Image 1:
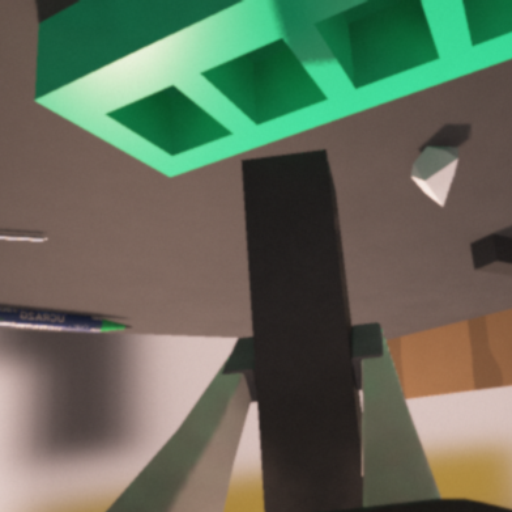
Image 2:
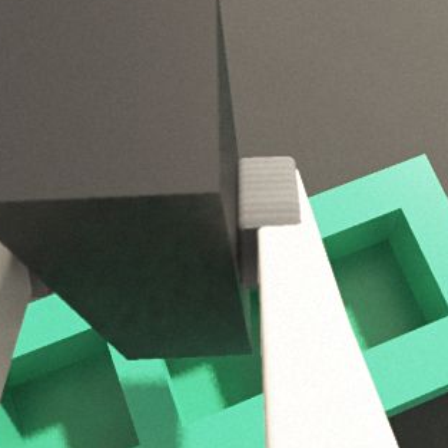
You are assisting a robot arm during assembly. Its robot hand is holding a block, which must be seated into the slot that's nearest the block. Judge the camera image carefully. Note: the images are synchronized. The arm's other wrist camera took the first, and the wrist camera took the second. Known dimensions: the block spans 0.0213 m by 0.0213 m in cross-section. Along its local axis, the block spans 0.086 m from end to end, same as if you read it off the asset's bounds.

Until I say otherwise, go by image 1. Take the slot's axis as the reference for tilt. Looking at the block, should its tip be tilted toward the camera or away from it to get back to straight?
toward
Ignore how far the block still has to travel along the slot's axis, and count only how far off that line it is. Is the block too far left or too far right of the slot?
right
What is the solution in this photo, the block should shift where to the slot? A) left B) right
A
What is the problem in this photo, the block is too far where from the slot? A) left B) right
B
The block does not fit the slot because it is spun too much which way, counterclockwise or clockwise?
clockwise
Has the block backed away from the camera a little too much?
Yes
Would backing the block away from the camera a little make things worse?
Yes
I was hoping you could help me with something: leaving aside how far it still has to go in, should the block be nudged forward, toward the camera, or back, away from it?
forward
